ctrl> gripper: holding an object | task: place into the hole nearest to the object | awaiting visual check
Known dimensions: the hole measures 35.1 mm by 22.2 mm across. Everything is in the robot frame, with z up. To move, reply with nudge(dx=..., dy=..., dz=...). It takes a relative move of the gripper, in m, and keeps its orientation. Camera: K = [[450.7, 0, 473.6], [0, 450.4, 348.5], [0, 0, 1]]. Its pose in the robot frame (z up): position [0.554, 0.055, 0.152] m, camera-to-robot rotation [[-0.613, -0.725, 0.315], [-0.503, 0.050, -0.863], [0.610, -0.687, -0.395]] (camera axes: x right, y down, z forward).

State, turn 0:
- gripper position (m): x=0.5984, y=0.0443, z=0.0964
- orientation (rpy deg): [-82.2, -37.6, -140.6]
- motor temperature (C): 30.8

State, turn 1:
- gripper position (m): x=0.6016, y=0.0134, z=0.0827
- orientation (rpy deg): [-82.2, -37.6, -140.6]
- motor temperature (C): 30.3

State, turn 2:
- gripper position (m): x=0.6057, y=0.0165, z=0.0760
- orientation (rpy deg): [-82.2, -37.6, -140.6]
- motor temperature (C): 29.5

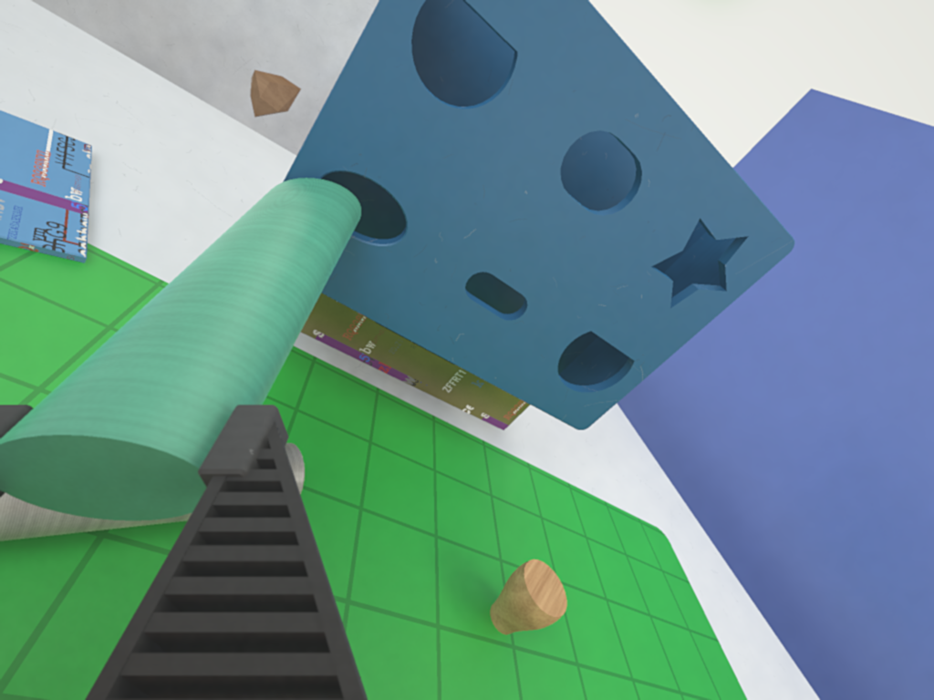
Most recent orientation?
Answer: [-82.2, -37.6, -140.6]
